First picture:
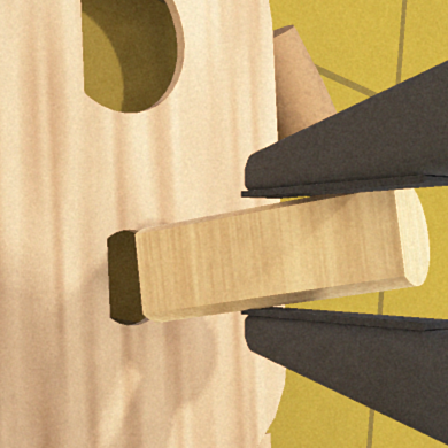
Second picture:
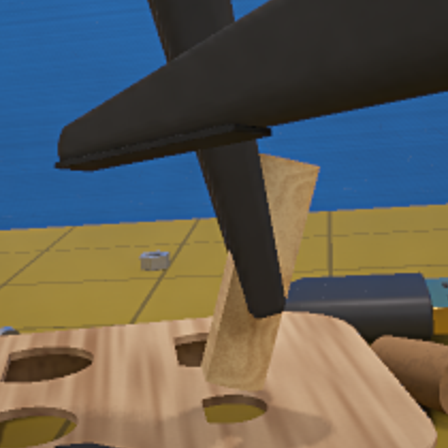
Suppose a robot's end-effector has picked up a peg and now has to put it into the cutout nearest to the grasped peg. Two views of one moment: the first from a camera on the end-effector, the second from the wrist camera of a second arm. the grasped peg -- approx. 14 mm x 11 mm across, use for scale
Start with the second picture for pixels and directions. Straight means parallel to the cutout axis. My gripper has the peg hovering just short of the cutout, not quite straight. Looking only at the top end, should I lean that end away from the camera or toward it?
Toward the camera.
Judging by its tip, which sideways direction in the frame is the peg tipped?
Left
